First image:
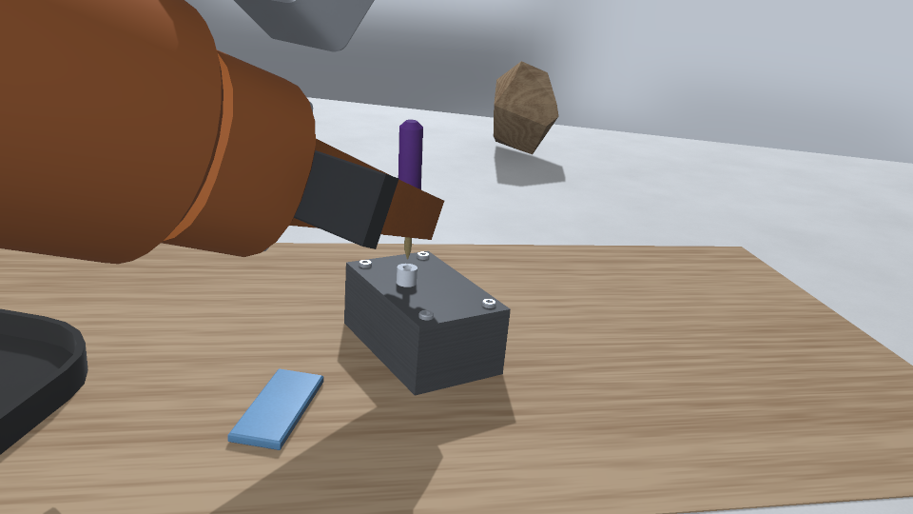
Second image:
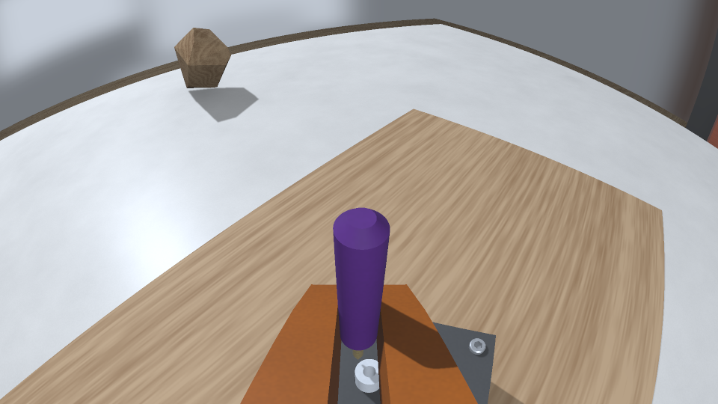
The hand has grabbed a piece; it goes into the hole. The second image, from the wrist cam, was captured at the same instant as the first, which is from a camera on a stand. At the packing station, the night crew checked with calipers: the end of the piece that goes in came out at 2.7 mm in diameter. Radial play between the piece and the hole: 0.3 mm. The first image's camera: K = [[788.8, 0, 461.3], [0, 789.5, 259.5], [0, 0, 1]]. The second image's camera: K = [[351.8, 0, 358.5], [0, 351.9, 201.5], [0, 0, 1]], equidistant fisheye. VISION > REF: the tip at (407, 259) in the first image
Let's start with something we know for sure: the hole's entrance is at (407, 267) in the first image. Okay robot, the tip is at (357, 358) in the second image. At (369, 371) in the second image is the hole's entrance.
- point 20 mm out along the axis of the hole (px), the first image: (410, 214)
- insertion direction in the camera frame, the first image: [-0.08, 0.93, 0.37]
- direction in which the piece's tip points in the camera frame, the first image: [-0.05, 0.91, 0.42]
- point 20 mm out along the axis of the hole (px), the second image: (371, 334)
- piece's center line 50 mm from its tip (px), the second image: (361, 225)
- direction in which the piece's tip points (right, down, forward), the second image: [-0.01, 0.73, 0.68]
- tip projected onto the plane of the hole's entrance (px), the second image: (357, 361)
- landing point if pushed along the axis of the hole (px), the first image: (407, 262)
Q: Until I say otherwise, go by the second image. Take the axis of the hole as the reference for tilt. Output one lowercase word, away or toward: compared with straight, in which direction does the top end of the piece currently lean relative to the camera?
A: toward
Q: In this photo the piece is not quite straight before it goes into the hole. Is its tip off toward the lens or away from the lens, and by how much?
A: Away from the lens, 3°
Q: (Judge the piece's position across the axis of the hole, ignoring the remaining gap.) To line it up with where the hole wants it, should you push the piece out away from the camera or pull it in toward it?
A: Pull in
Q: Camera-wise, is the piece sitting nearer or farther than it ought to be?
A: farther
